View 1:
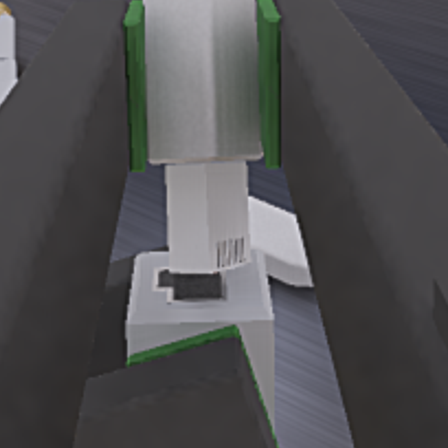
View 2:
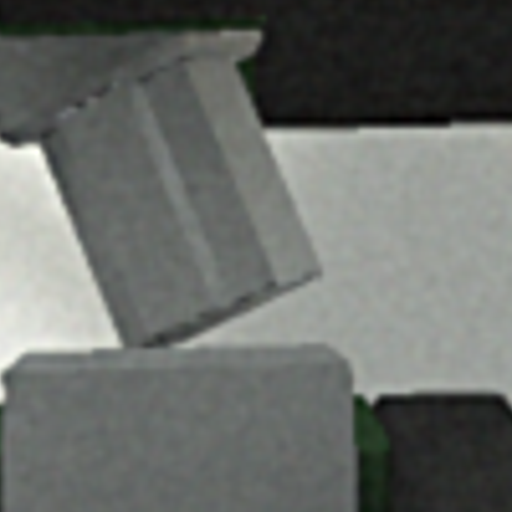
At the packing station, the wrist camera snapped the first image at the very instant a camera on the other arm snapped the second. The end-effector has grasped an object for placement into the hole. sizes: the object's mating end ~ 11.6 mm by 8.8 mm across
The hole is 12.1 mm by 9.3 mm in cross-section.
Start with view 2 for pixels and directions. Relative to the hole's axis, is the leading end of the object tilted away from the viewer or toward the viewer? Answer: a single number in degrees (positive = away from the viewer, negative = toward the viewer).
1
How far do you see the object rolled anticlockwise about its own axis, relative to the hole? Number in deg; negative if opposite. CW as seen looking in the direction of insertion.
-31
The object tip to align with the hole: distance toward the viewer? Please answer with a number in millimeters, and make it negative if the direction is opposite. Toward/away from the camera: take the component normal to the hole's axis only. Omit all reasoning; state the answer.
2
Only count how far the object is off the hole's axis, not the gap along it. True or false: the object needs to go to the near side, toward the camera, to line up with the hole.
True
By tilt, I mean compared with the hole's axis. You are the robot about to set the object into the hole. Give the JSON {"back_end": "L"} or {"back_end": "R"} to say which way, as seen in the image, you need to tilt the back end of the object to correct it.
{"back_end": "R"}
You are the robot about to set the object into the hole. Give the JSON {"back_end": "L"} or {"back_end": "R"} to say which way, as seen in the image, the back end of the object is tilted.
{"back_end": "L"}
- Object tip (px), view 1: [211, 268]
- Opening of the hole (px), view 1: [197, 278]
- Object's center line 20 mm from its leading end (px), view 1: [205, 126]
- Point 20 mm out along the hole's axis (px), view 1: [193, 148]
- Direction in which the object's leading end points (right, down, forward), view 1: [0.04, 0.99, -0.13]
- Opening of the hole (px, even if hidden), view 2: [177, 363]
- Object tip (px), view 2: [225, 316]
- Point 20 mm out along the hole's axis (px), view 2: [169, 43]
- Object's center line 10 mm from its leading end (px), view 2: [164, 170]
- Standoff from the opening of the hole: 3 mm
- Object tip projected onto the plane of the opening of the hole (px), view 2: [227, 366]
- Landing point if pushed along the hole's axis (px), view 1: [211, 288]
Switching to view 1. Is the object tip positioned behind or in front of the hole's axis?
In front
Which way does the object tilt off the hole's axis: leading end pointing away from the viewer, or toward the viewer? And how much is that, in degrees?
21° toward
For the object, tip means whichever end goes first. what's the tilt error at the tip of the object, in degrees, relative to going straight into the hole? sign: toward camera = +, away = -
+21°
